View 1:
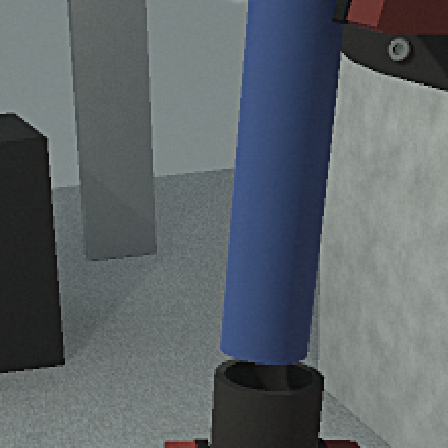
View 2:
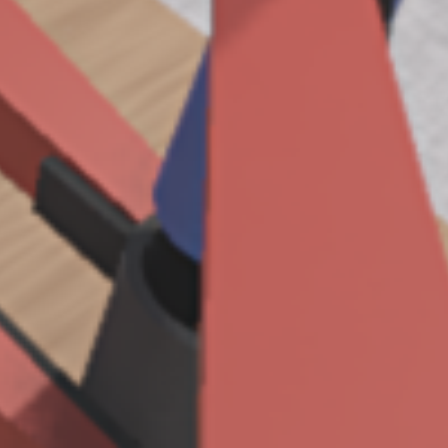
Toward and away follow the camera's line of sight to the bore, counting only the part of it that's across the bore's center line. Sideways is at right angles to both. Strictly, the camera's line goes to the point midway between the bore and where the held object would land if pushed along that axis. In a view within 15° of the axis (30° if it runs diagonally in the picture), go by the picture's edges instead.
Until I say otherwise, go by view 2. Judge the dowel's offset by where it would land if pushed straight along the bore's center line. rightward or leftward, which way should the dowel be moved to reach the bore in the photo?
rightward
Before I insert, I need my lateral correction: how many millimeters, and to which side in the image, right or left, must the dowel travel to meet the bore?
1.4 mm, right
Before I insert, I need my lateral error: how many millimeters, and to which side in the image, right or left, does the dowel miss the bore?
1.4 mm, left
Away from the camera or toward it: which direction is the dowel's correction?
Toward the camera.
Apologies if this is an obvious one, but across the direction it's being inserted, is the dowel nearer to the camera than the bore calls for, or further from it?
further
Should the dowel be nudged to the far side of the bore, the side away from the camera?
No
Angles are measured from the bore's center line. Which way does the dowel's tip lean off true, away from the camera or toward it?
Away
